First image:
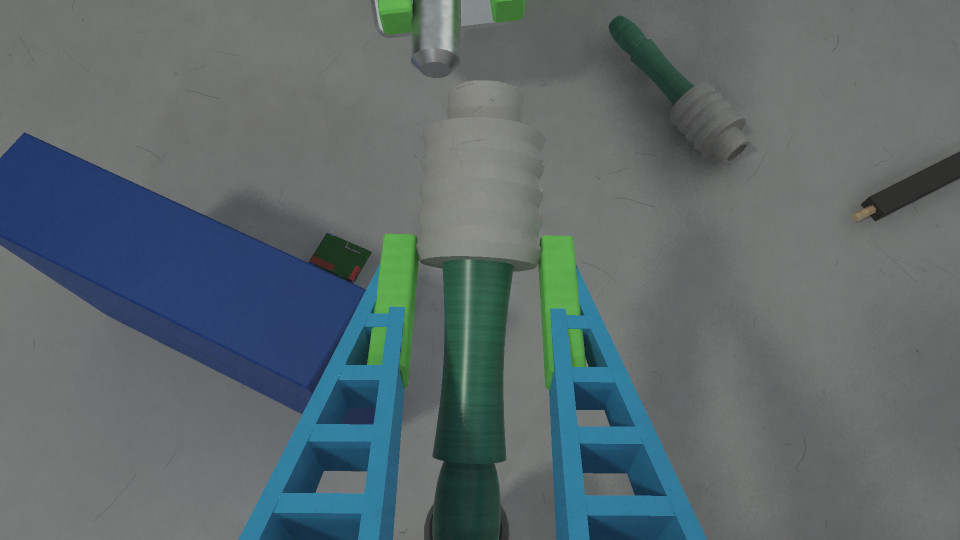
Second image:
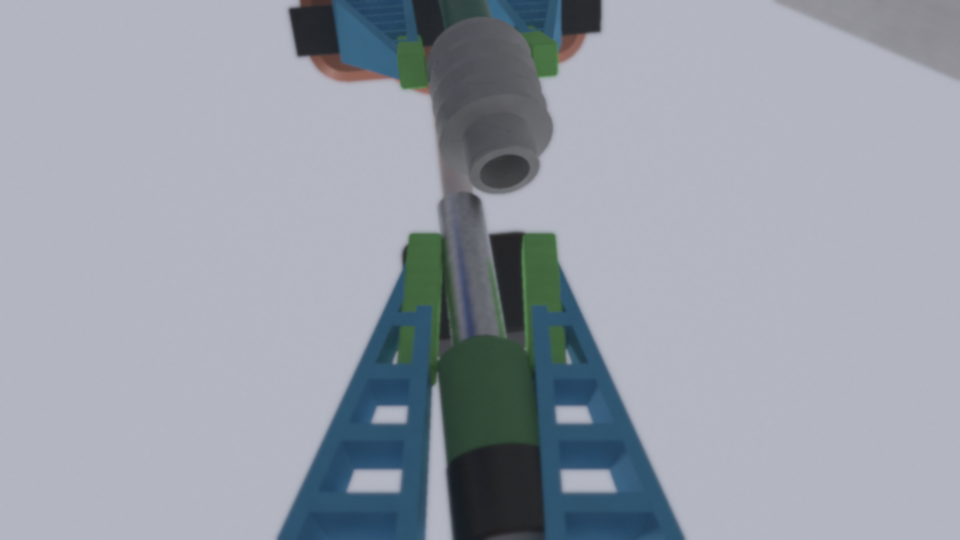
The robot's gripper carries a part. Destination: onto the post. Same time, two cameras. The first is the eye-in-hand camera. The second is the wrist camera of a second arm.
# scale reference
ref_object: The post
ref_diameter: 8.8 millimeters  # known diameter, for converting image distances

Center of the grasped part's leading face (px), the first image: (485, 94)
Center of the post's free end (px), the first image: (435, 70)
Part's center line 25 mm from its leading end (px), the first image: (479, 228)
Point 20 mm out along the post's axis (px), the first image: (433, 176)
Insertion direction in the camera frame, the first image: [0.00, -0.98, 0.21]
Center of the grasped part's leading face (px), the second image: (504, 172)
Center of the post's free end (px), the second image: (459, 202)
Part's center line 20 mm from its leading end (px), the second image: (486, 97)
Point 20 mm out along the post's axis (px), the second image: (448, 131)
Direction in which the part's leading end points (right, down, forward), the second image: [0.17, 0.84, -0.52]
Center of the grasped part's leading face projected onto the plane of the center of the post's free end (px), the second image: (506, 181)
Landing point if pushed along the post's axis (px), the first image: (485, 82)

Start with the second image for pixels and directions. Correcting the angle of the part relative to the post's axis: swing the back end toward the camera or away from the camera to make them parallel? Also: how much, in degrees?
Away, 6°

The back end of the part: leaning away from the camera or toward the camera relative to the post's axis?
Toward

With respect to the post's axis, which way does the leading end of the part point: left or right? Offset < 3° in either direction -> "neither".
neither

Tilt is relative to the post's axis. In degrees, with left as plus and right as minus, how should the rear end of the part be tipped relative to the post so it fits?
-2°

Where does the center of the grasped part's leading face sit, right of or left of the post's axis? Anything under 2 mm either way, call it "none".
Right

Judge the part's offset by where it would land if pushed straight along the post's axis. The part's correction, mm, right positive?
-9 mm

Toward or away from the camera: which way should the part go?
Away from the camera

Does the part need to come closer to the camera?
No.
